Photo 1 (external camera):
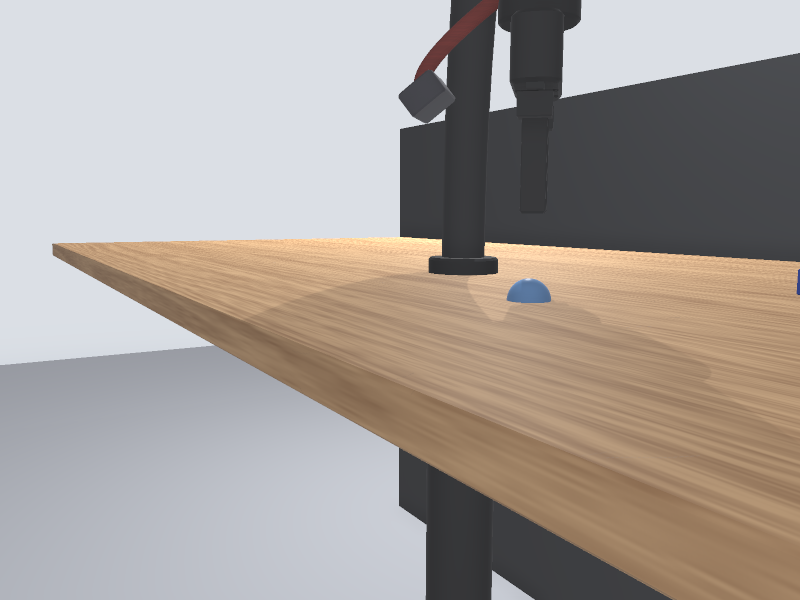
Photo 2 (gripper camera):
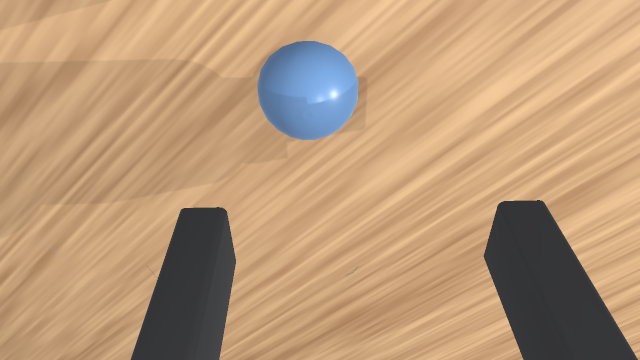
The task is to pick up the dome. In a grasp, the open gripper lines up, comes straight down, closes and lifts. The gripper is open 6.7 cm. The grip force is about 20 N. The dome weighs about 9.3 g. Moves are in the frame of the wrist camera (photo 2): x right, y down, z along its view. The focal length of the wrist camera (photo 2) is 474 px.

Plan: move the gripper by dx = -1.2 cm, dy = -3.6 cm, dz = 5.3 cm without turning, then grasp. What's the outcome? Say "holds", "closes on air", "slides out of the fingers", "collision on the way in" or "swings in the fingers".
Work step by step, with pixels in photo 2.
Open fingertips: [226, 120] and [406, 116]
Their height above the table: 1.3 cm
Way in: clear.
The fingers overlap it by 0.7 cm from their tips.
They meet a corner or a slope.
That's too steep for friction to hold.
Answer: slides out of the fingers
